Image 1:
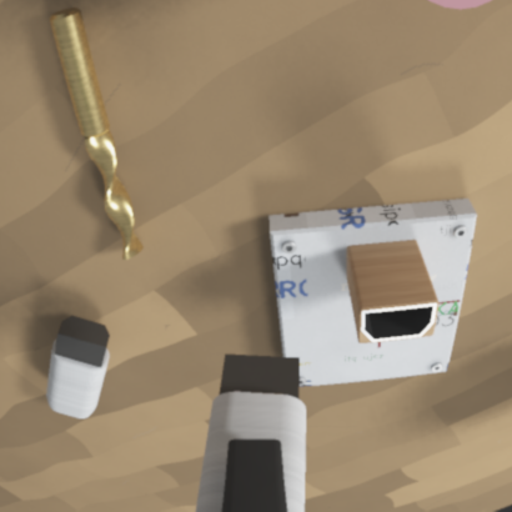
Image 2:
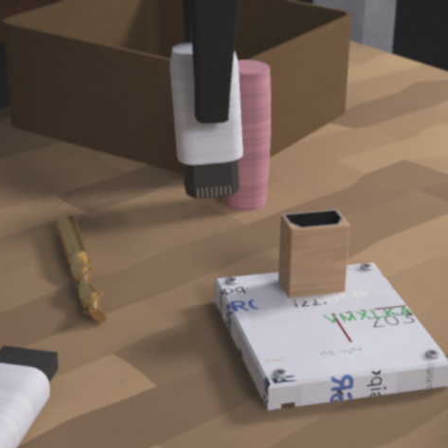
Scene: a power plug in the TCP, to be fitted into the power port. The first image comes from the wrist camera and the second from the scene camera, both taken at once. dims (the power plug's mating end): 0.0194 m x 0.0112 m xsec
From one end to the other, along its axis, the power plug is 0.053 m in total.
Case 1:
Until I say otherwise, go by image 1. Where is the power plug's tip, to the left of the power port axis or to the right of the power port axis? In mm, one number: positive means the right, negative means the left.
-39
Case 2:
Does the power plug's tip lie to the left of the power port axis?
yes
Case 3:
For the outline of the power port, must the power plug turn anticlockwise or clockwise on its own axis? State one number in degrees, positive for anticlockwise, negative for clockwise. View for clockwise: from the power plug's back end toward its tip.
6
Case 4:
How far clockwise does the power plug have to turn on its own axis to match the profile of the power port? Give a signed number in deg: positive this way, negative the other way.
-6
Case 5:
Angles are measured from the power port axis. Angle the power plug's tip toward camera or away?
toward
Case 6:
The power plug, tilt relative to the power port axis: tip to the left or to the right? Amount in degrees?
right, 4 deg
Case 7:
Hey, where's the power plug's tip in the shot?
(262, 369)
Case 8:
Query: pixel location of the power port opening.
(398, 323)
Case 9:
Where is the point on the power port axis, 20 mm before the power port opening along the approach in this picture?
(411, 377)
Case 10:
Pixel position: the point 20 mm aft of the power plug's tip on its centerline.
(257, 430)
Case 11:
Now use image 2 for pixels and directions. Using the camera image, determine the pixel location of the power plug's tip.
(212, 191)
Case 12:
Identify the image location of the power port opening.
(315, 219)
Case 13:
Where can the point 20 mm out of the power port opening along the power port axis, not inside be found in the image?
(317, 169)
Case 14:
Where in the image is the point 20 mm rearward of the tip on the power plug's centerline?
(209, 139)
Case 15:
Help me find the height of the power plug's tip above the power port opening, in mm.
14 mm
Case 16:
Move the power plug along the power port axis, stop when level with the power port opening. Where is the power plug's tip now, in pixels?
(212, 226)
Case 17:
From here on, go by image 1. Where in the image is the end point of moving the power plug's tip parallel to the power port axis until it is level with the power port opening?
(261, 331)
